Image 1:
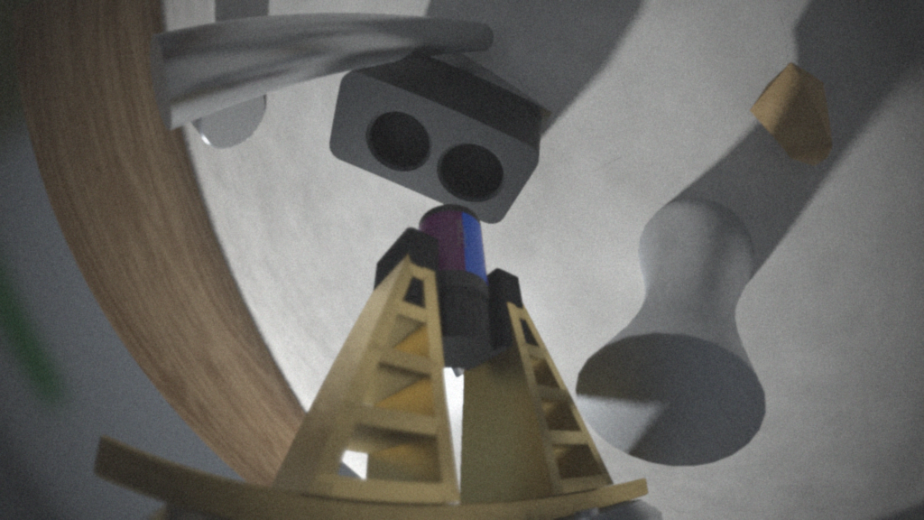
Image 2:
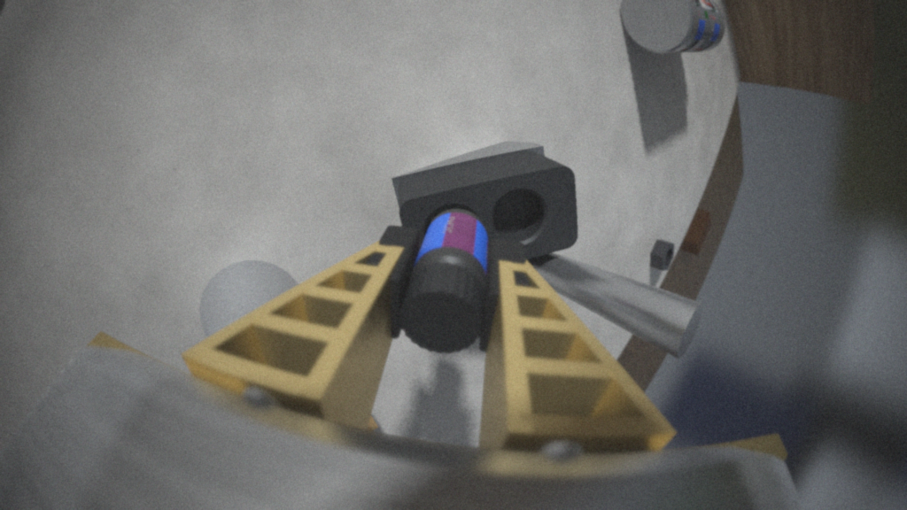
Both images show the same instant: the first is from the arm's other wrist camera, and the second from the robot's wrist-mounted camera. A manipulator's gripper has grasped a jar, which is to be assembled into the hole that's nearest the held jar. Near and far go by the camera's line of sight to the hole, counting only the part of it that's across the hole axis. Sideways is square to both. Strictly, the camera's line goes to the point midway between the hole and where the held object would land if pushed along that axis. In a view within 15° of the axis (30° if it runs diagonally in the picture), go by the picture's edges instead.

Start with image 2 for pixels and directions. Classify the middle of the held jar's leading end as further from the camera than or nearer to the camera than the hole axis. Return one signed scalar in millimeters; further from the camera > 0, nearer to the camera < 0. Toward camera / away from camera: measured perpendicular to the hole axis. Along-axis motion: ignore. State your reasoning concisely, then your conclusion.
Image 2: leading end at (458, 234), hole at (452, 233)
Image 1: leading end at (449, 223), hole at (471, 173)
Let g be the gap along the axis, d the offset away from image 2's camera, and s the offset to the right in image 2
s ≈ 1.8 mm
In image 2 it looks 0.8 mm out along the axis: 0.41 g + 0.91 d - 0.01 s = 0.8
In image 1 it looks 17.6 mm out along the axis: 0.55 g - 0.83 d + 0.07 s = 17.6
Solving: g = 19.7 mm, d = -8.0 mm
So: -8.0
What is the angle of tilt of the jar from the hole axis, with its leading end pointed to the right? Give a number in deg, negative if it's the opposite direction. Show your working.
Leading end at (458, 234)
30 mm back along its center line: (448, 284)
If it were straight, that would be at (477, 277)
The difference has a component of 30.0 px to the left
At about 3.77 px/mm, that's 30.0 / 3.77 = 8.0 mm
Its back end leans asin(8.0 / 30) = 15° that way, so its leading end points to the right
So: 15
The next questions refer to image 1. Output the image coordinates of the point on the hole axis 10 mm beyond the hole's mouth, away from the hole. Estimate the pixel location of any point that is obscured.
(465, 189)
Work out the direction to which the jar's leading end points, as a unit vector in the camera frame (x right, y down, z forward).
[-0.05, -0.77, 0.64]
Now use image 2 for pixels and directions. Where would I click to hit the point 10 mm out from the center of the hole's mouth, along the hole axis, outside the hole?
(456, 243)
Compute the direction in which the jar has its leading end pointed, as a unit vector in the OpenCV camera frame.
[0.10, -0.50, 0.86]
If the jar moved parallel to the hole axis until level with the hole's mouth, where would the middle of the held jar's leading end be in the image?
(449, 215)
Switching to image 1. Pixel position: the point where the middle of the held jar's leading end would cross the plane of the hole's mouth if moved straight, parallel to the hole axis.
(462, 189)
